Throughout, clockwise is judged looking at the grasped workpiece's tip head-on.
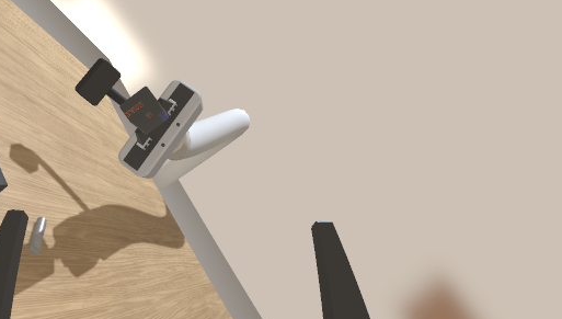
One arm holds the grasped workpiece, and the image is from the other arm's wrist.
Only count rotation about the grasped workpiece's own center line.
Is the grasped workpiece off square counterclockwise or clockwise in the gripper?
clockwise
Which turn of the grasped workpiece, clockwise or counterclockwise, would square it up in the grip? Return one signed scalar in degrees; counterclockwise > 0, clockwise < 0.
17
